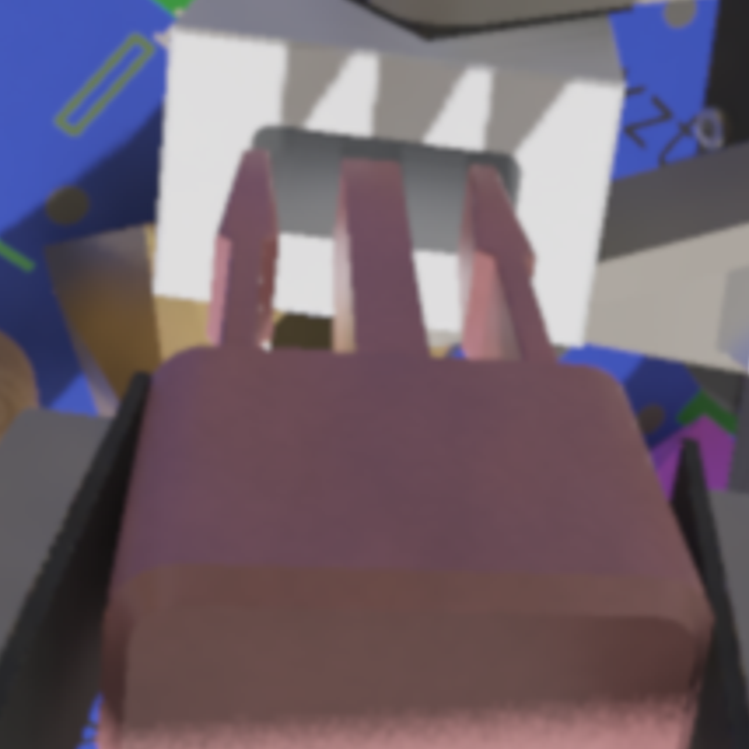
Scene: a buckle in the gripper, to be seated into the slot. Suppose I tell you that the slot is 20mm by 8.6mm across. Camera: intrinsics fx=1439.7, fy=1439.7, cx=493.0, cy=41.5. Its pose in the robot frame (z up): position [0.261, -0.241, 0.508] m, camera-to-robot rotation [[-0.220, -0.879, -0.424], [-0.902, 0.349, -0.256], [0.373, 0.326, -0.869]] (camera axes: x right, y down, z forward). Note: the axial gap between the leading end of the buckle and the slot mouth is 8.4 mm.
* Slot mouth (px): (382, 192)
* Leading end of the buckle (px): (364, 209)
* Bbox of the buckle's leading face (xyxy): [232, 147, 496, 267]
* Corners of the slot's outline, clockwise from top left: (251, 121), (525, 155), (510, 262), (242, 229)
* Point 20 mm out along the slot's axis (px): (352, 320)
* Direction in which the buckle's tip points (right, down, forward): [-0.12, -0.30, 0.95]
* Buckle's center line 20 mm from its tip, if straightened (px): (327, 355)
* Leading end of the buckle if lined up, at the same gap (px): (371, 240)
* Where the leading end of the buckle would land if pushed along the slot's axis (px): (376, 163)

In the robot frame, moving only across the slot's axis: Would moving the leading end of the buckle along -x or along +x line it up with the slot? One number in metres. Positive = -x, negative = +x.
0.0023

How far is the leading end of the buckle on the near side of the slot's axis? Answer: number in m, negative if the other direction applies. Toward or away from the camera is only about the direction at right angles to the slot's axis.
0.0021

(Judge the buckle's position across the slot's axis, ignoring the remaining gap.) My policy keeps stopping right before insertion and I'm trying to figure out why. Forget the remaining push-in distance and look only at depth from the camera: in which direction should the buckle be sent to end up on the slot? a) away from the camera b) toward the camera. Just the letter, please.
a

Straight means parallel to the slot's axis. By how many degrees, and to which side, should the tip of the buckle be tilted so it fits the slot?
8° to the right

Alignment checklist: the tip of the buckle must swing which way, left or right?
right

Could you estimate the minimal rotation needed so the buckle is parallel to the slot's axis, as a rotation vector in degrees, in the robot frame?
[-8, 3, 0]

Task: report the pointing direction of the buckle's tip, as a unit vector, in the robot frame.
[-0.12, -0.23, -0.97]

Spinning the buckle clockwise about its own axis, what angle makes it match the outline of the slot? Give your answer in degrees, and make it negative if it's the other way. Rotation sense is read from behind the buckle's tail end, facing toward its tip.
0

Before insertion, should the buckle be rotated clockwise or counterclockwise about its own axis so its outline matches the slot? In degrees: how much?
0 degrees

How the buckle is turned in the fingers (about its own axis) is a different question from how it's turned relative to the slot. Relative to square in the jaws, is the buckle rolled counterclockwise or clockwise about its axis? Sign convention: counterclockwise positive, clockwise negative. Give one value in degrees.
0

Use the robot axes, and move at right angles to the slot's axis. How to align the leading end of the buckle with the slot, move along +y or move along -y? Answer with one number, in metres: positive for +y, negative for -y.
0.0003

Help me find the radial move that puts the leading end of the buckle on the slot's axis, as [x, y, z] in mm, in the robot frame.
[-2.3, 0.3, 0.3]
